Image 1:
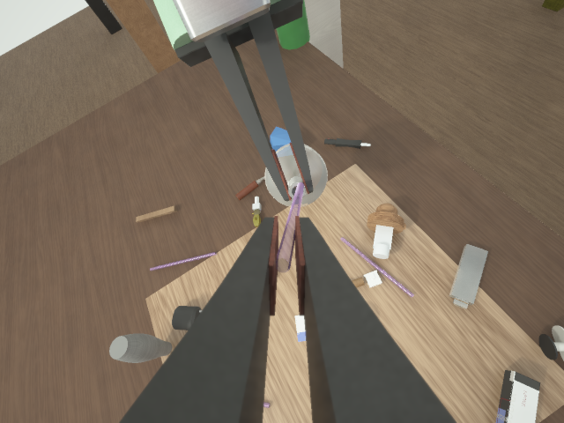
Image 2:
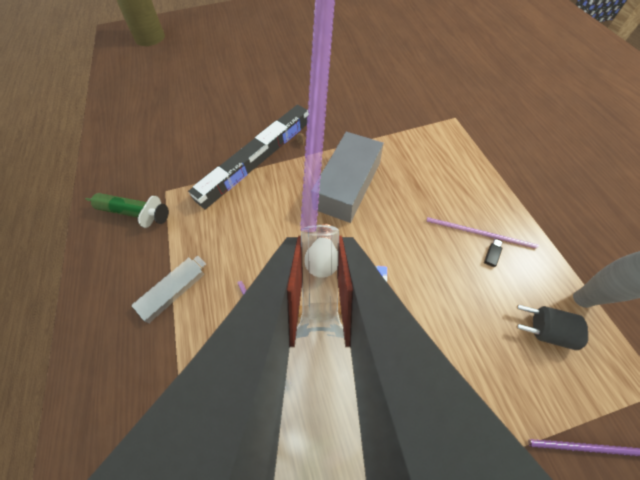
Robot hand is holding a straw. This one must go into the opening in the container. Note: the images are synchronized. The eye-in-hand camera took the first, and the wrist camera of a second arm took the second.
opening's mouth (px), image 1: [297, 191]
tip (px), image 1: [300, 185]
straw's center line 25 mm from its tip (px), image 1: [298, 194]
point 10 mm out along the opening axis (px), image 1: [297, 194]
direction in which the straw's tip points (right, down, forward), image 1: [0.12, -0.31, 0.94]
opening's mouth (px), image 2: [319, 229]
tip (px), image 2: [308, 230]
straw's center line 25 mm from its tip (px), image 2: [313, 151]
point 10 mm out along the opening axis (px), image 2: [319, 199]
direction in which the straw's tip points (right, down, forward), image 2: [-0.08, 0.96, 0.28]
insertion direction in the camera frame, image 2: [0.00, 0.96, 0.28]
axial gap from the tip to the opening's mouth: 0.6 mm
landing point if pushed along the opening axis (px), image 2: [308, 231]
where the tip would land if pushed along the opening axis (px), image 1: [300, 185]
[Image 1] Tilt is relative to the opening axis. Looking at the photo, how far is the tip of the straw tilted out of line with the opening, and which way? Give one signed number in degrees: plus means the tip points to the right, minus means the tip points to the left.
4°
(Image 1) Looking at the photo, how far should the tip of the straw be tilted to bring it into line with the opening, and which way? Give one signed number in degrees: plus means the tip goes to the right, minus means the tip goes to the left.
-4°
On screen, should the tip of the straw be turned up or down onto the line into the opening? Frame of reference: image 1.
down
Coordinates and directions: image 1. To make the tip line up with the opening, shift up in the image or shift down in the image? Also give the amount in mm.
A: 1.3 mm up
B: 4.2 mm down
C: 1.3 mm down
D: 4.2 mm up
B
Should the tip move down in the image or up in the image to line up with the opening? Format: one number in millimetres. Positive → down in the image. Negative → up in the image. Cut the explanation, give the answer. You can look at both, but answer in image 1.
4.2
